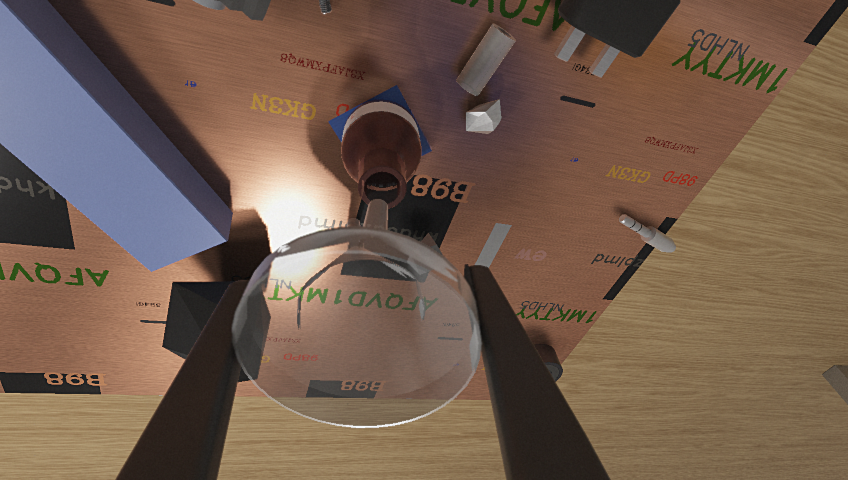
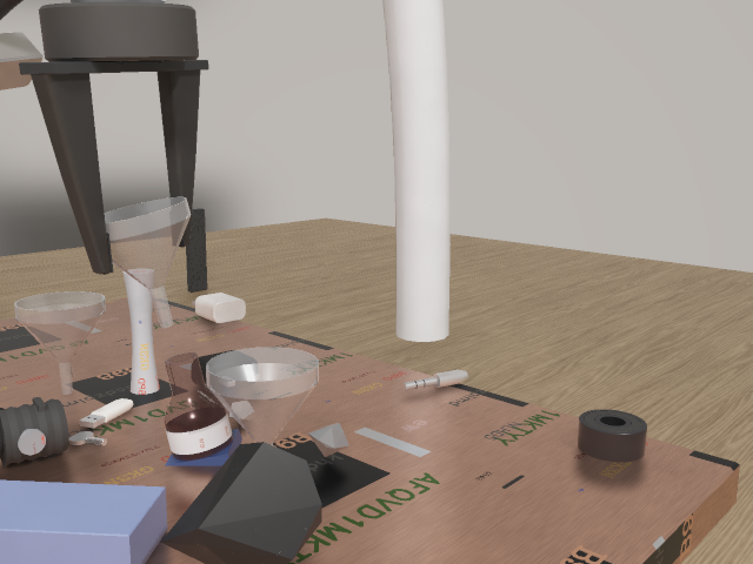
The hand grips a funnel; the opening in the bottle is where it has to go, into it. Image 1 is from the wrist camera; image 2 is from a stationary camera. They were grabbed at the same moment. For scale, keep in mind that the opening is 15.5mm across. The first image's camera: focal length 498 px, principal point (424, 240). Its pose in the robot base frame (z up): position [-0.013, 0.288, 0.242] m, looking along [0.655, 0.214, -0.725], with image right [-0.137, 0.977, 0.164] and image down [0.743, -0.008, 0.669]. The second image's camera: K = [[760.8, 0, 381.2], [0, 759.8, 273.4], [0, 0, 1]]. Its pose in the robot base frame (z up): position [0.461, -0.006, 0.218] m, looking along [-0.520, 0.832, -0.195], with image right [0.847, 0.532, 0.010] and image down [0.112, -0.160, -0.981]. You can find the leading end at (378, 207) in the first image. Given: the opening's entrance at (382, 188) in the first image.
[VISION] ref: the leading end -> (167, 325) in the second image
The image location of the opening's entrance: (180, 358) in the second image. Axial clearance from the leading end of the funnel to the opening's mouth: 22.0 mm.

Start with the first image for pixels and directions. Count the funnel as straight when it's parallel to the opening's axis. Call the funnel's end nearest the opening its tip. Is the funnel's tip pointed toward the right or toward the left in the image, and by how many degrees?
Toward the right, 4°
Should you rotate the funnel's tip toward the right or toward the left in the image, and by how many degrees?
Toward the left, 4°
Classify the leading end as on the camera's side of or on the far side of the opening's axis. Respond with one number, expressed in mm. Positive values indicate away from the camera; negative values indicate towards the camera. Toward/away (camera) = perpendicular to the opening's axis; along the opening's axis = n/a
-2.8
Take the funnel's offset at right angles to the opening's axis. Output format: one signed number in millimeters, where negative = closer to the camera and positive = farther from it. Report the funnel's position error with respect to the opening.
-2.8
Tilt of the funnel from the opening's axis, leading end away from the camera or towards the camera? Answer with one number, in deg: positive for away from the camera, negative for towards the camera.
-1
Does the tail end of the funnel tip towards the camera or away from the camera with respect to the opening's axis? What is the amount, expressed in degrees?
1° away
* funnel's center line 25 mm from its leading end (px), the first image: (373, 244)
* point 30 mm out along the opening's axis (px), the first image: (383, 224)
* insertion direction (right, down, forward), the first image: [-0.08, -0.54, 0.84]
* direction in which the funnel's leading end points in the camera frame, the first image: [-0.01, -0.55, 0.83]
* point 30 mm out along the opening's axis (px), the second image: (169, 312)
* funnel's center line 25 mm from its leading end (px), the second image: (156, 288)
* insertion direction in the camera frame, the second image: [0.18, 0.96, 0.20]
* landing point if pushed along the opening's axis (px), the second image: (175, 359)
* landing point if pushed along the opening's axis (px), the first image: (378, 182)
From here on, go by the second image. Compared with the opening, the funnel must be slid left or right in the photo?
Right
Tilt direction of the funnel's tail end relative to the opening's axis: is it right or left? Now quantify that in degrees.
2° left
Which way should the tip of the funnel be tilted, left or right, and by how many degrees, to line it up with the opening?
Left, 2 degrees
